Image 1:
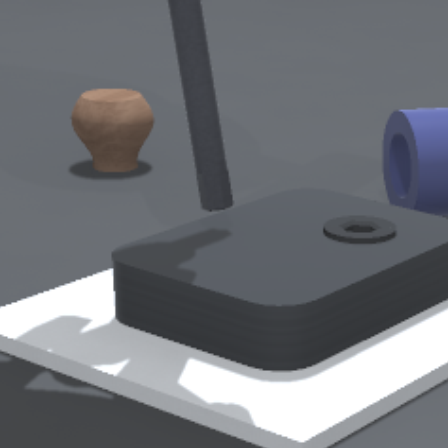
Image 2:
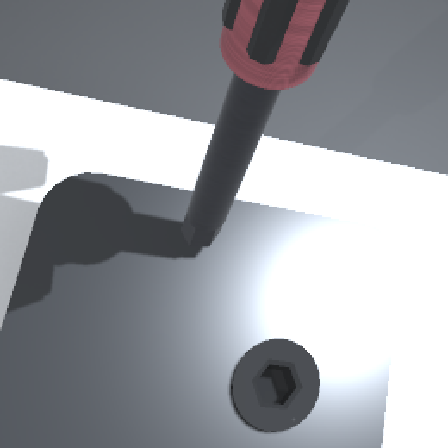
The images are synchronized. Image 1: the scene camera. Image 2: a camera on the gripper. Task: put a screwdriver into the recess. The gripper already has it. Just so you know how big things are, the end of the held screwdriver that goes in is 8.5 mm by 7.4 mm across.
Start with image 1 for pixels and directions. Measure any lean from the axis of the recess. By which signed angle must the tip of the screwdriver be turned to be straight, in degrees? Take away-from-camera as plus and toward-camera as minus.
+7°
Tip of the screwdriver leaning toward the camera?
Yes
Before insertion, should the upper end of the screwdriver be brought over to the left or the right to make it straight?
right
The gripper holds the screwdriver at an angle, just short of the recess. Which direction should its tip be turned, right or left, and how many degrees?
Left, 8 degrees
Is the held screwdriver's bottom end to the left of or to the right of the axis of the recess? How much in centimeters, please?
Left, 3.8 cm
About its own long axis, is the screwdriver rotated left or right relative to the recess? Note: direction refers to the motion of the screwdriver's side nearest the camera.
Right
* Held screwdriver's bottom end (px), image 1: (217, 208)
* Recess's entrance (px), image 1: (360, 226)
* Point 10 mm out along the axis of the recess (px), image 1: (360, 190)
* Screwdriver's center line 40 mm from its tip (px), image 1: (192, 53)
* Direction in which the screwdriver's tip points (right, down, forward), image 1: [0.12, 0.94, 0.33]
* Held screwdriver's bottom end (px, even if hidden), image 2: (199, 232)
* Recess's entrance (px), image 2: (277, 384)
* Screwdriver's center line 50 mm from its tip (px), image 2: (242, 119)
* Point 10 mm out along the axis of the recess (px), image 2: (286, 380)
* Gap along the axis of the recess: 0.5 cm
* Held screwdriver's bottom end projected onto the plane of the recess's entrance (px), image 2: (197, 236)
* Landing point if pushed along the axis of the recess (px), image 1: (218, 225)
